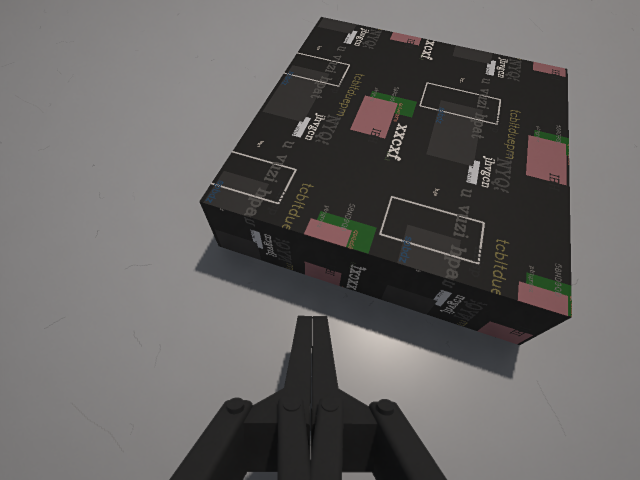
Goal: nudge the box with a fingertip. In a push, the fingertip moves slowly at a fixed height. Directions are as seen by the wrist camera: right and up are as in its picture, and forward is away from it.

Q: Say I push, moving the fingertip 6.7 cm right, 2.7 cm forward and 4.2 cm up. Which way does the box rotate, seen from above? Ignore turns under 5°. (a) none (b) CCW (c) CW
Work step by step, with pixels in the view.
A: The push goes from (312, 333) to (448, 235).
In the view, it goes mostly right.
The center of mass is at (403, 152).
The push's line passes below the center of mass.
Pushing right, below the center of mass, turns it counterclockwise.
Answer: b
